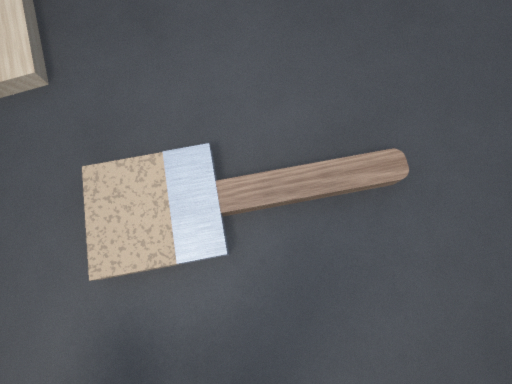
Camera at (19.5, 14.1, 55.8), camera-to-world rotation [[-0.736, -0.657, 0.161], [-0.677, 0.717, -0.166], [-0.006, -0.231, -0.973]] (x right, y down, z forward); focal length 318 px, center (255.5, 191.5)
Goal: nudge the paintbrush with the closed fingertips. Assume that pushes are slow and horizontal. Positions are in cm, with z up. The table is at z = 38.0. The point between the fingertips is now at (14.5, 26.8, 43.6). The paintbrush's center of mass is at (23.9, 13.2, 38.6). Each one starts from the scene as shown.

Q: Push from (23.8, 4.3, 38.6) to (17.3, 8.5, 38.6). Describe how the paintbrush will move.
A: It slides, and turns clockwise by about 20° (seen from above).

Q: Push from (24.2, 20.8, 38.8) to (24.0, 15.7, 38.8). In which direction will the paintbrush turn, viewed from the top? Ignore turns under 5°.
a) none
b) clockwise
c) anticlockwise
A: b

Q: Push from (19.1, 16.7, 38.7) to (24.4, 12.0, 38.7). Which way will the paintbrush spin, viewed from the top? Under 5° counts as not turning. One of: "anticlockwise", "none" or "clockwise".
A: anticlockwise

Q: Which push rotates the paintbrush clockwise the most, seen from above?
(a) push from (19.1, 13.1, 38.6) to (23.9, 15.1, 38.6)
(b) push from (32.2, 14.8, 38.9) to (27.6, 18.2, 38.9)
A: (a)

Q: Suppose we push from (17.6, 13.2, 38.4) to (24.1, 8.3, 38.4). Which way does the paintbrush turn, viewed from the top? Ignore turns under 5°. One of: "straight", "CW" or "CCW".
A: CCW

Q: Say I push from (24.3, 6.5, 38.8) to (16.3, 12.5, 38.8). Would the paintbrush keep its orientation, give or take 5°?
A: No.

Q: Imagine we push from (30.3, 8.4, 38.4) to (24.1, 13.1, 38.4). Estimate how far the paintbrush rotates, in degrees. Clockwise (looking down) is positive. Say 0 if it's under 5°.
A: 0

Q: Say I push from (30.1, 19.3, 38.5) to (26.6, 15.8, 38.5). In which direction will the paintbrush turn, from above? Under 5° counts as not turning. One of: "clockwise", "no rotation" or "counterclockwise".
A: no rotation

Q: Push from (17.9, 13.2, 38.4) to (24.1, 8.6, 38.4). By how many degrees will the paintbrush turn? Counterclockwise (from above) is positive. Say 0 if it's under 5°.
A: 32

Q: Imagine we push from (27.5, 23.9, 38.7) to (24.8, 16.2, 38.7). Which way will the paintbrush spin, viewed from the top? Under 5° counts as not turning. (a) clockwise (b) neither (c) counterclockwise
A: b
